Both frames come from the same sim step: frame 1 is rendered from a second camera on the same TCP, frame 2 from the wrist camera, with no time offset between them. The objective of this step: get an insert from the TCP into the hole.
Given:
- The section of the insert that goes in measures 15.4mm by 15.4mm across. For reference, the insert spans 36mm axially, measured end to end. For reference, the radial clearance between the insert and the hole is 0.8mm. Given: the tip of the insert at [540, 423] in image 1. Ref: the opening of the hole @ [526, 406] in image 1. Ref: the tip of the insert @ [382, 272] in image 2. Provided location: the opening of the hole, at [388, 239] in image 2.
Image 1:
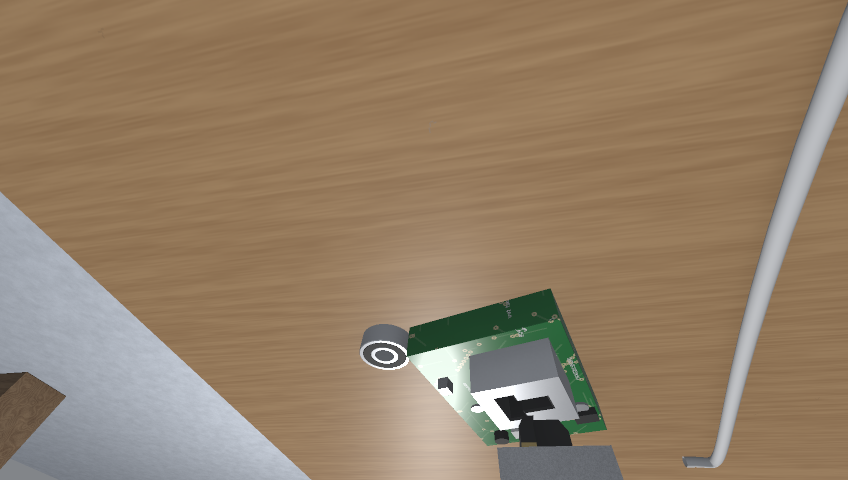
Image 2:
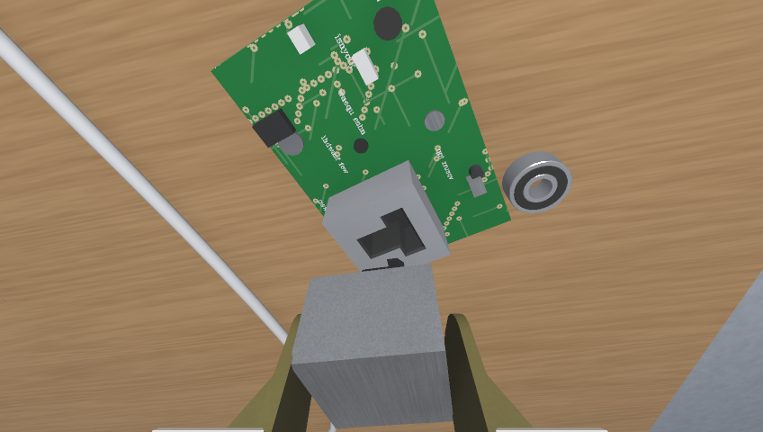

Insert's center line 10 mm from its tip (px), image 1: [547, 456]
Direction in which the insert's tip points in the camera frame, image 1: [0.06, -0.59, 0.81]
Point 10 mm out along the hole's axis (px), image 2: [389, 261]
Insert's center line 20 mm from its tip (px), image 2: [381, 330]
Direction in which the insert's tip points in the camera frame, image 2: [0.01, -0.61, 0.79]
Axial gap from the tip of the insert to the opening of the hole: 8.6 mm
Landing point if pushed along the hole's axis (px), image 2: [382, 253]
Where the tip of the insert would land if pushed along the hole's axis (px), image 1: [535, 398]

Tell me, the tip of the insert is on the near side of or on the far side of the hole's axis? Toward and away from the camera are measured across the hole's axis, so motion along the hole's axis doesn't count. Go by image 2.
Far side

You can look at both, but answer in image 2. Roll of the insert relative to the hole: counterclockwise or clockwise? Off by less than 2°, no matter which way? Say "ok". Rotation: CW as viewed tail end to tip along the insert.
Clockwise

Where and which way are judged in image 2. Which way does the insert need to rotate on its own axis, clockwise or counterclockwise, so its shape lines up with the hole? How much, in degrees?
17° counterclockwise

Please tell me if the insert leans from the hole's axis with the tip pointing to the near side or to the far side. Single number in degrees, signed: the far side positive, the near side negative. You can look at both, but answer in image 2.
-2

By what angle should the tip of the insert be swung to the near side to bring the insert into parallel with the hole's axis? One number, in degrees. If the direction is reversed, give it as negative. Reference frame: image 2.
-2

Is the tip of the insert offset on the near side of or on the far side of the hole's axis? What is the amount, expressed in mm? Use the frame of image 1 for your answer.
5.4 mm to the near side

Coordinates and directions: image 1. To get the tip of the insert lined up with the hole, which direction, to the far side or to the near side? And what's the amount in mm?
5.4 mm to the far side
